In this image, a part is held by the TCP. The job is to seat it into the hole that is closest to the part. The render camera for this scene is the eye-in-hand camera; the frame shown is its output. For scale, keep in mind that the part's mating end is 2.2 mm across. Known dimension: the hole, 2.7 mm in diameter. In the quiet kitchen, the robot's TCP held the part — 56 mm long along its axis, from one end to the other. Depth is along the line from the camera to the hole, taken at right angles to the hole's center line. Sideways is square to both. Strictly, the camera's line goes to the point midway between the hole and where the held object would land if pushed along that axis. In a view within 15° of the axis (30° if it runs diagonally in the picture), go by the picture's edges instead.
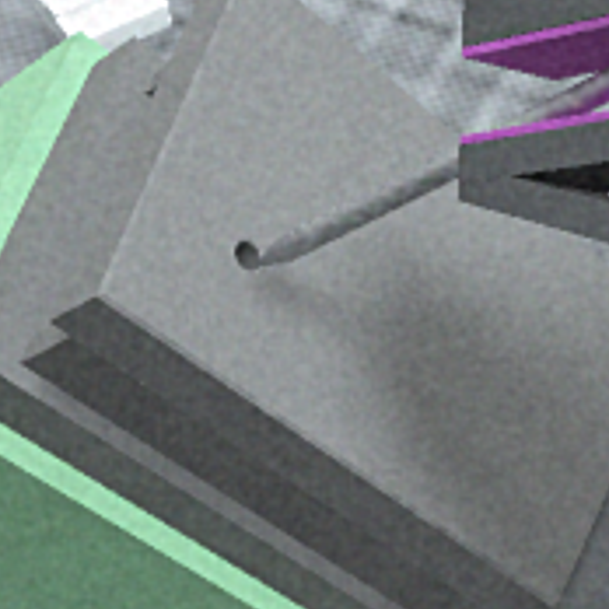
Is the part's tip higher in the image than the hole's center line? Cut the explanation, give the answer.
No
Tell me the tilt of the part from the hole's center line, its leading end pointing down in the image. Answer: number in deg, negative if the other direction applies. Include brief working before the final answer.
Leading end at (257, 264)
30 mm back along its center line: (498, 141)
If it were straight, that would be at (498, 141)
The difference has a component of 0.0 px up in the image
At about 13.53 px/mm, that's 0.0 / 13.53 = 0.0 mm
Its tail end leans asin(0.0 / 30) = 0° that way
So: 0
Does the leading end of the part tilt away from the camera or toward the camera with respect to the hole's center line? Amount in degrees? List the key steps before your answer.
If it were straight, the part would be seen about 42° from end-on
It's seen about 42° from end-on
Its tail end leans 42 - 42 = 0°
So: 0°
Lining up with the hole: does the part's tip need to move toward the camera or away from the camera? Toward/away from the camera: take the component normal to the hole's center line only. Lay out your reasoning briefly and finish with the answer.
Leading end at (257, 264), hole at (249, 256)
Gap along the axis ≈ 1.8 mm
Pushed straight in, it lands at (244, 270)
Its miss has a component of 11.1 px toward the camera
Scale that way ≈ 8.68 px/mm
Offset = 11.1 / 8.68 = 1.3 mm
So: Away
